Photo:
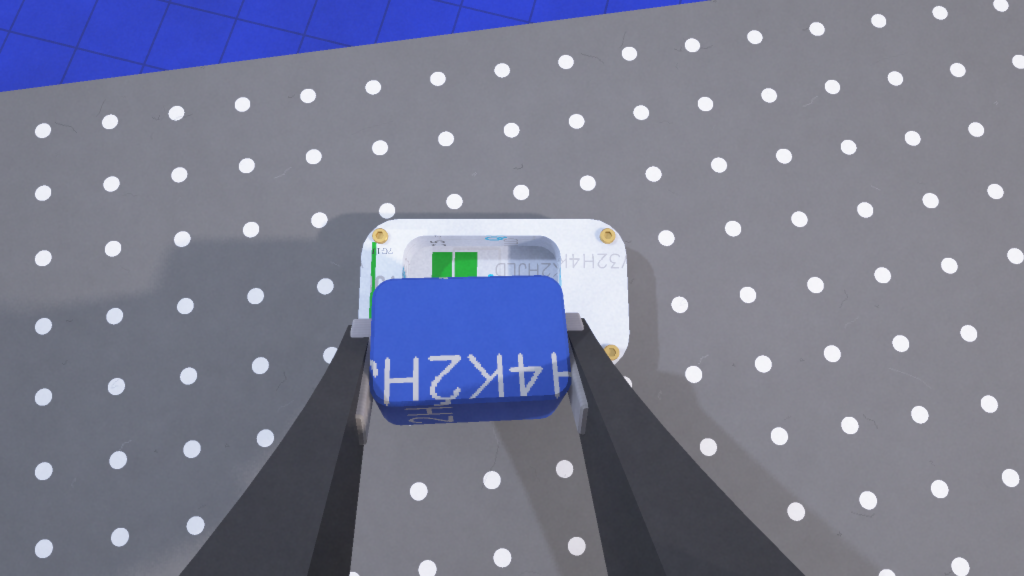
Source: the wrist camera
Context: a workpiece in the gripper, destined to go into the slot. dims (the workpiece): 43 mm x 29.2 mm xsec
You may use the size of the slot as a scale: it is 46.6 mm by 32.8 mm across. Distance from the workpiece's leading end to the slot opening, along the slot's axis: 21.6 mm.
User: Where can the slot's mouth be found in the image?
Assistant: (481, 289)

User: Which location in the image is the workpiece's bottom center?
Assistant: (469, 364)

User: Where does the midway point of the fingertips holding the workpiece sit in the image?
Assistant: (468, 328)

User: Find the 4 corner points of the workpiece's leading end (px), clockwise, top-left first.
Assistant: (386, 315), (546, 310), (555, 415), (384, 423)

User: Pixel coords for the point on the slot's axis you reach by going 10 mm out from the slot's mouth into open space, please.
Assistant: (479, 282)

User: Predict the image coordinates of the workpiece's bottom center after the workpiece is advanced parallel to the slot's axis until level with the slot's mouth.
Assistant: (474, 369)

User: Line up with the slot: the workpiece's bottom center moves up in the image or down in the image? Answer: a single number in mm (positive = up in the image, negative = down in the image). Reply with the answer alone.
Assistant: 23

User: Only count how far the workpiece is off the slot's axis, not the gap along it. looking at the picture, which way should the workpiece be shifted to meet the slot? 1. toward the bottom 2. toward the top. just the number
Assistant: 2

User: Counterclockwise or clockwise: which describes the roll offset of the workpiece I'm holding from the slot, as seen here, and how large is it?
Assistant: Counterclockwise, 3°.

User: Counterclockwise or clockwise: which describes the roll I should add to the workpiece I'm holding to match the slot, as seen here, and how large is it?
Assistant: Clockwise, 3°.

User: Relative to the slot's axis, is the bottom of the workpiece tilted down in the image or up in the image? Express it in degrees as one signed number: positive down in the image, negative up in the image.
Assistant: 13

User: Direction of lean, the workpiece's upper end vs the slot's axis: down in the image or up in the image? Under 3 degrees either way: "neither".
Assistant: Up

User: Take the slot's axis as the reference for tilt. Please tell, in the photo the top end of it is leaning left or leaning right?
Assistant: right

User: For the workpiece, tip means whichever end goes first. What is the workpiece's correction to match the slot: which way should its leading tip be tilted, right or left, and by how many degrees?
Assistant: Right, 4 degrees

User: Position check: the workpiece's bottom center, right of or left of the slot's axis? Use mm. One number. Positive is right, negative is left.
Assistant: -2

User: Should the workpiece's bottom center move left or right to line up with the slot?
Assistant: Right
